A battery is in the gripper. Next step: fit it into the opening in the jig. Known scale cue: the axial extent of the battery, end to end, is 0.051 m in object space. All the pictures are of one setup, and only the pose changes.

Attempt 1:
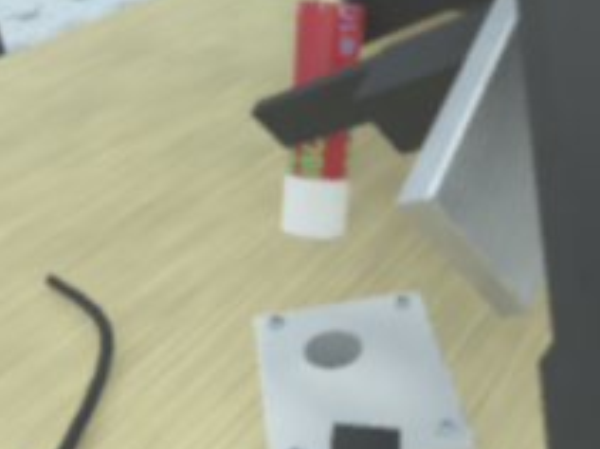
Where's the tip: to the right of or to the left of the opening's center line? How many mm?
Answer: left, 1.2 mm
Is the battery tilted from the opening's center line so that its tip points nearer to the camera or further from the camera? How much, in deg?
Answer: nearer, 18.8°
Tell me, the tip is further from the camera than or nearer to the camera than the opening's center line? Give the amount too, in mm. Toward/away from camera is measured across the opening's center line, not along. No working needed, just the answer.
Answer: further, 5.1 mm
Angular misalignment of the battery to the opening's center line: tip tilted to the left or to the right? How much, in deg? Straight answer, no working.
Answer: left, 11.5°

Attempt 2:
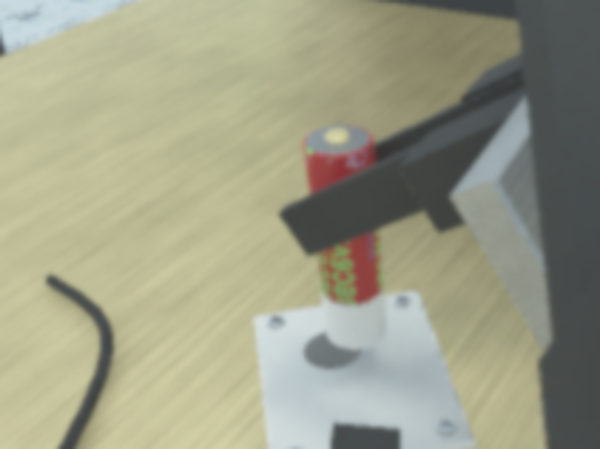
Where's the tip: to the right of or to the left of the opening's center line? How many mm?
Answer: right, 6.2 mm
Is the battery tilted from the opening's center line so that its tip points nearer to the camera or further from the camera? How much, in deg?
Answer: 0.0°
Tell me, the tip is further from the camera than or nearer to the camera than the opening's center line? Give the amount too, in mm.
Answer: nearer, 5.0 mm
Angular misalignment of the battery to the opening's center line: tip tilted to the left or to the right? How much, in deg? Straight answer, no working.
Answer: 0.0°

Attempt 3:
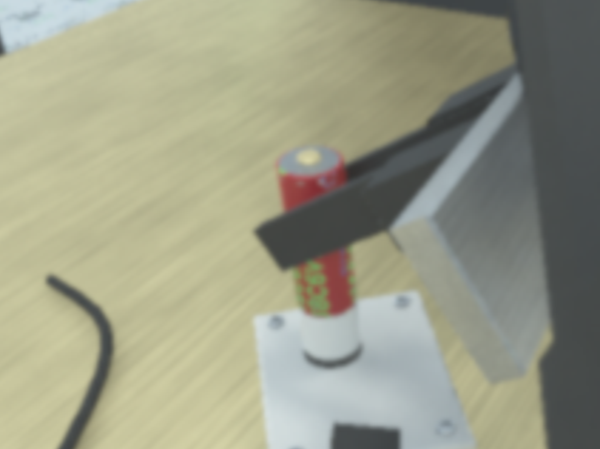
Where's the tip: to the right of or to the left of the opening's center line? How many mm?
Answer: 0.0 mm
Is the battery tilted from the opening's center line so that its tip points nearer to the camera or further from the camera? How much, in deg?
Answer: 0.0°
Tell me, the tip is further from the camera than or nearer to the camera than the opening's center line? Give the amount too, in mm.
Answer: 0.0 mm
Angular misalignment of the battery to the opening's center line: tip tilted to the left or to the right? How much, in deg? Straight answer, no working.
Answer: 0.0°

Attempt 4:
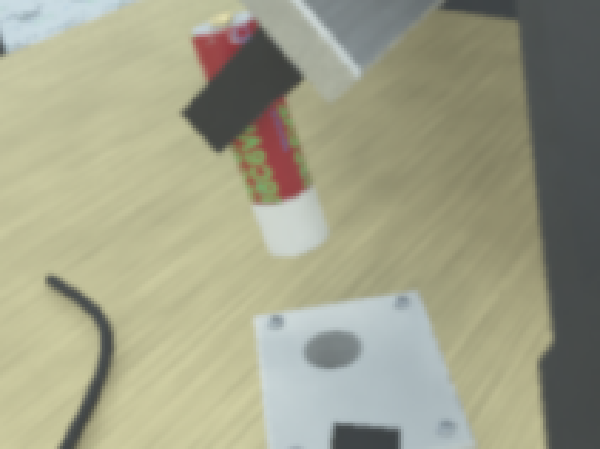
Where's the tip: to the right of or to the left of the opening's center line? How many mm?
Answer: left, 4.6 mm
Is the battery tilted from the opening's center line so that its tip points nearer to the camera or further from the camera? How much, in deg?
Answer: nearer, 7.8°
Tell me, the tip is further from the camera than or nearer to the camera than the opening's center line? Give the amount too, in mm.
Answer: further, 3.8 mm
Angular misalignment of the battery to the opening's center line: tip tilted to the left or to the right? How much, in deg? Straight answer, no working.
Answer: right, 10.1°

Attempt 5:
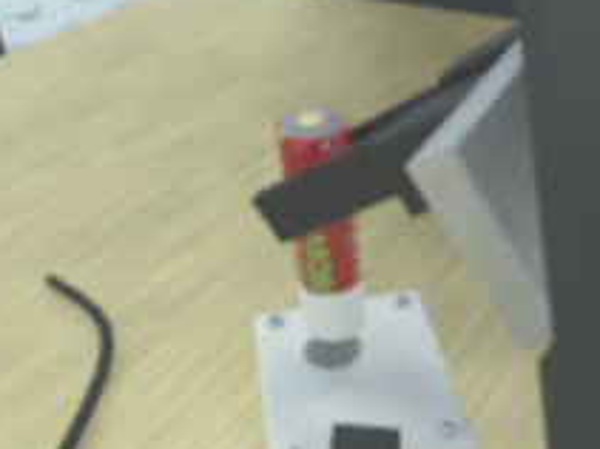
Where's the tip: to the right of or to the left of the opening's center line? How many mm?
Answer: right, 1.3 mm
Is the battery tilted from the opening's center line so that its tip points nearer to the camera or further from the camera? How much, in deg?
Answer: 0.0°
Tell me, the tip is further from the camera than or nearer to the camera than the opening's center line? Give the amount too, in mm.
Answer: nearer, 7.4 mm
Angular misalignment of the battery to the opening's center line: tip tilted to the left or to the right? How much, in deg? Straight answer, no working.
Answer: 0.0°

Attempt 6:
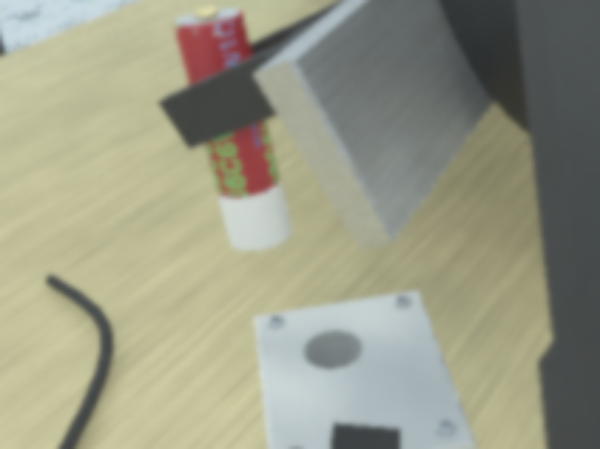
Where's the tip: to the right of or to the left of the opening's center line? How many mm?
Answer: left, 12.9 mm
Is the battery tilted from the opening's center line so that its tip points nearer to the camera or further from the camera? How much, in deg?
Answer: nearer, 7.7°
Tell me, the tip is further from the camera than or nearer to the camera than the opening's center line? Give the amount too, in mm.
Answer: further, 8.5 mm
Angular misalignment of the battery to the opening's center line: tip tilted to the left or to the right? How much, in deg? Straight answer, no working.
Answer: right, 3.7°

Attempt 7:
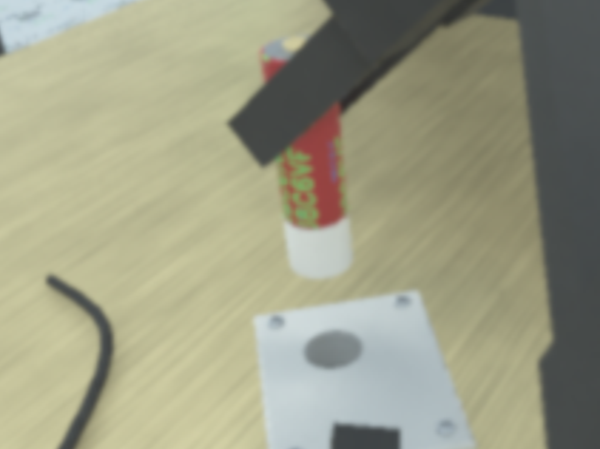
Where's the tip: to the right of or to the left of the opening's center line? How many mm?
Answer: left, 0.2 mm
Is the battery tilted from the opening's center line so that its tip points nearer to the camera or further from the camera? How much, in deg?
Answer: nearer, 0.2°
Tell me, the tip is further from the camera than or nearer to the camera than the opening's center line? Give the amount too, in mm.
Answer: further, 0.1 mm
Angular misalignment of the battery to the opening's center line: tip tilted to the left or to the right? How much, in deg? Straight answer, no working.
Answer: left, 0.4°

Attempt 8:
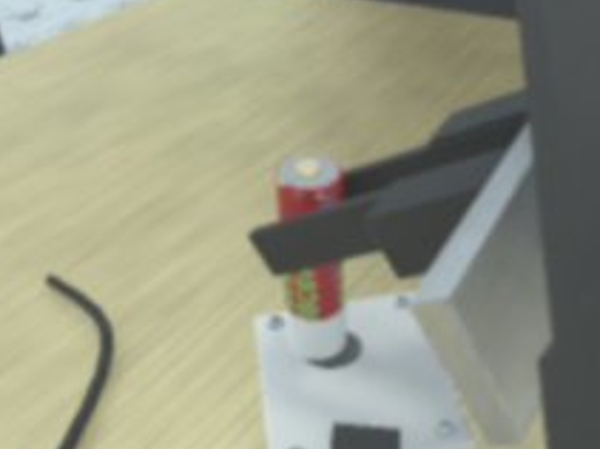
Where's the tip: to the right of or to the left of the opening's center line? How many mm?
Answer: left, 3.7 mm
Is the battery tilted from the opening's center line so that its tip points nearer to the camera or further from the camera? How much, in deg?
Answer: further, 4.5°
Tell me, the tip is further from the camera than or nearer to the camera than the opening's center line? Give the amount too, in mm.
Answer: further, 3.2 mm
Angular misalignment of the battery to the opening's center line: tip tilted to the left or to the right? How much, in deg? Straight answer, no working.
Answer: left, 3.6°
